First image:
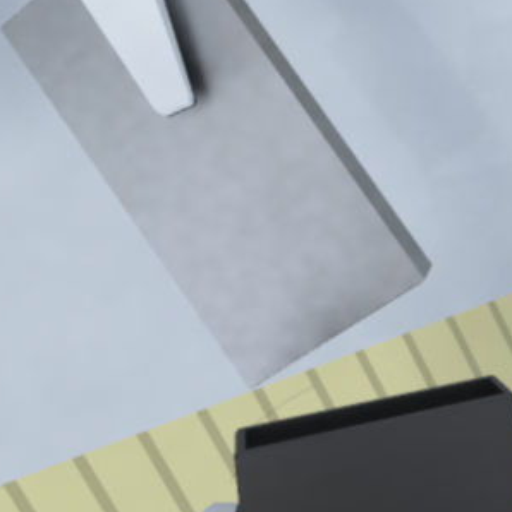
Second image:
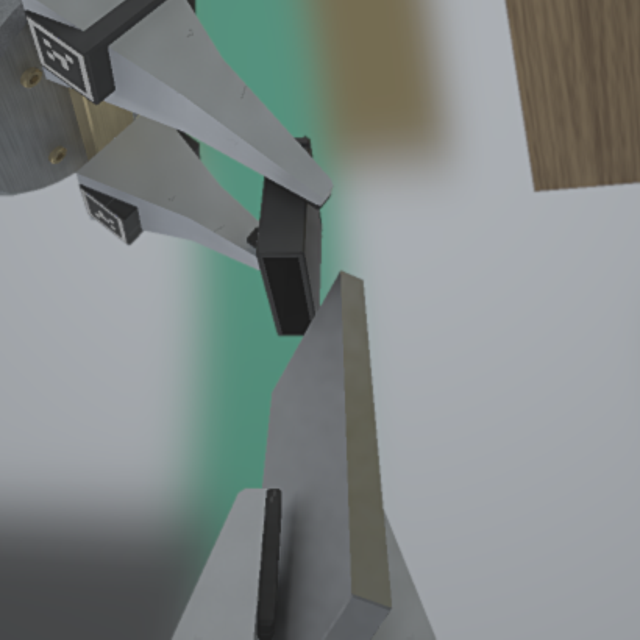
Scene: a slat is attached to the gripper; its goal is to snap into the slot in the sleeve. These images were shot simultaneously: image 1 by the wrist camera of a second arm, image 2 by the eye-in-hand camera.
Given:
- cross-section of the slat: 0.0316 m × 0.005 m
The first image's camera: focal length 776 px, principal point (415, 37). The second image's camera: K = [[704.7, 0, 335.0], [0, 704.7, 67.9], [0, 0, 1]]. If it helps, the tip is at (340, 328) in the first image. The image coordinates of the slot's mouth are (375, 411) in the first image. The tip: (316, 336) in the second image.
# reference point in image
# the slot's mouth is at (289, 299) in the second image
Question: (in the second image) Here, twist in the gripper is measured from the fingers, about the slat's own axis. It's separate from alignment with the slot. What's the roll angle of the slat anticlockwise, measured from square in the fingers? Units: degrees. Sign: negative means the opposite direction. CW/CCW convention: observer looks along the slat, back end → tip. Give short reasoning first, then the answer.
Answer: Across its tip, its midline runs from (305, 332) to (327, 341)
Square in the fingers, that would run from (304, 336) to (329, 337)
So it's rolled about 25° clockwise
=> -25

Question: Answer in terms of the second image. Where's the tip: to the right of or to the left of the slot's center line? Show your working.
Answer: Tip at (316, 336), slot at (289, 299)
Gap along the axis ≈ 9.7 mm
Pushed straight in, it lands at (318, 292)
Its miss has a component of 28.0 px to the right
Scale that way ≈ 4.73 px/mm
Offset = 28.0 / 4.73 = 5.9 mm
=> right

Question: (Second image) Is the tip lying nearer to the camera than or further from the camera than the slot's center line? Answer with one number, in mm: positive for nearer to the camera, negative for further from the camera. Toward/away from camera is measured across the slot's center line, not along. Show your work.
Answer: The second image: tip at (316, 336), slot at (289, 299)
The first image: tip at (340, 328), slot at (375, 411)
Let g be the gap along the axis, d the offset away from the second image's camera, and s the offset to the right in the second image
s ≈ 5.9 mm
In the second image it looks 6.9 mm out along the axis: 0.89 g + 0.46 d - 0.01 s = 6.9
In the first image it looks -3.5 mm across the axis (right is positive): 1.0 d = -3.5
Solving: g = 9.6 mm, d = -3.5 mm
=> 3.5

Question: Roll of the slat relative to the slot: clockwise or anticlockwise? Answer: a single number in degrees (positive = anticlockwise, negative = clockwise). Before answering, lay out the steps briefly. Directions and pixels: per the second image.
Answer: Across its tip, its midline runs from (305, 332) to (327, 341)
Matched to the slot, that would run from (304, 337) to (329, 336)
So it's rolled about 30° clockwise
=> -30

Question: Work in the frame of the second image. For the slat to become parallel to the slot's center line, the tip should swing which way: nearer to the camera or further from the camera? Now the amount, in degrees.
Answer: nearer, 28°

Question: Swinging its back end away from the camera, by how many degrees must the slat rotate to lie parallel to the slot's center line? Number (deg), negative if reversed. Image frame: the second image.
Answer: 28
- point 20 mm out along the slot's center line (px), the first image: (357, 256)
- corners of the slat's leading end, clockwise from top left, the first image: (264, 371), (433, 265), (425, 280), (250, 390)
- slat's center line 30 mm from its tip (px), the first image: (217, 153)
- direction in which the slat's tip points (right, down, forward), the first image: [0.58, 0.81, -0.04]
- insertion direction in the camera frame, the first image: [0.13, 0.99, -0.11]
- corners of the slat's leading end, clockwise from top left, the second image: (340, 269), (363, 279), (294, 400), (272, 391)
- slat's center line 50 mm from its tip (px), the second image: (311, 581)
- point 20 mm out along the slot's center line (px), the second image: (283, 395)
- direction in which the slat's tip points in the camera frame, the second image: [-0.01, -0.28, 0.96]
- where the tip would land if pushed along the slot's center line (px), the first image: (348, 400)

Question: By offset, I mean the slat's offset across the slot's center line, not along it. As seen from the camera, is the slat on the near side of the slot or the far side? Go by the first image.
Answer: far
